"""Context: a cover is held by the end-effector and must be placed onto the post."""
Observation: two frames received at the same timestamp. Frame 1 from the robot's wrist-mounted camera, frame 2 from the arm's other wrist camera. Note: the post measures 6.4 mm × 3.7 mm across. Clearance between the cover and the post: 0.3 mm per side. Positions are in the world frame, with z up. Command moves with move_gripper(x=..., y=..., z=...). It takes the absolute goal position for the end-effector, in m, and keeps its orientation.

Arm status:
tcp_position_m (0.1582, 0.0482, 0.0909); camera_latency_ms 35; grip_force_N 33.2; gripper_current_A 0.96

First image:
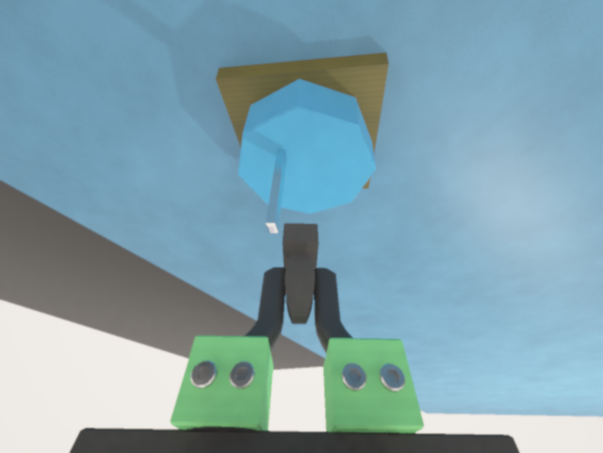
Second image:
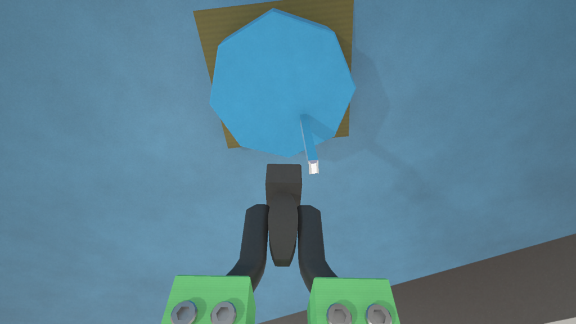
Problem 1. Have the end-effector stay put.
move_gripper(x=0.1582, y=0.0482, z=0.0909)
